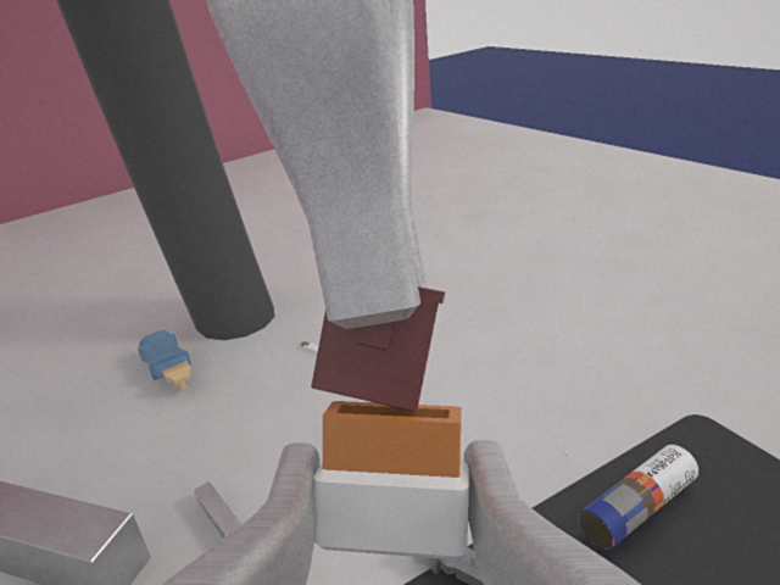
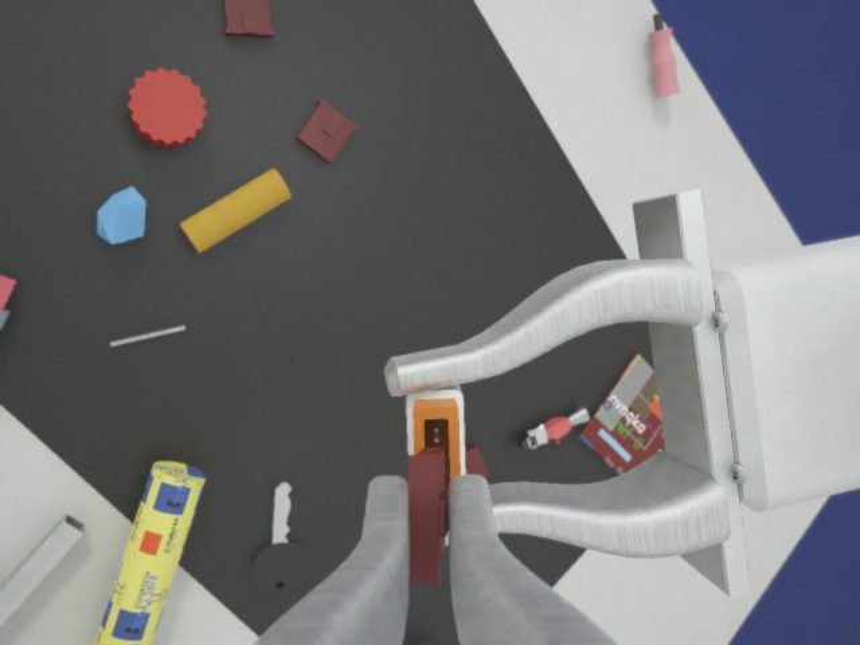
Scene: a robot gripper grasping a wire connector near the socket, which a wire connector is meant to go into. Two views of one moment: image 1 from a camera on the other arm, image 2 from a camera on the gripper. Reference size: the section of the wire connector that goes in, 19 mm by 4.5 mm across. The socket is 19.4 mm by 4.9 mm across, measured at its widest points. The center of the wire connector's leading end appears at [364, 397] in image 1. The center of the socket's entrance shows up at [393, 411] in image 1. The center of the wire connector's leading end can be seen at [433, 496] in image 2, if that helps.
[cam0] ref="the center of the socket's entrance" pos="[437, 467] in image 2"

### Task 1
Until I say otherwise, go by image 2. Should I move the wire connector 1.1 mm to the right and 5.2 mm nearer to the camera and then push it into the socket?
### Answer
No. Swing the wire connector's rear end 5° to the right and 10° further from the camera, pivoting on its leading end. Then make that move, and slide it straight in.
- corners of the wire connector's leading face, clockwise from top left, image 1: [309, 388], [316, 384], [418, 407], [415, 412]
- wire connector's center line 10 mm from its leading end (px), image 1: [375, 342]
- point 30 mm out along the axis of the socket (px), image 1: [394, 238]
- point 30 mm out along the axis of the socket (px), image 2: [442, 527]
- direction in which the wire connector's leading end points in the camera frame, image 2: [0.08, 0.08, 0.99]
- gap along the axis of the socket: 1.9 mm
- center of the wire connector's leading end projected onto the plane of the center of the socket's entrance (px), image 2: [433, 493]
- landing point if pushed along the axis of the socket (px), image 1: [364, 408]
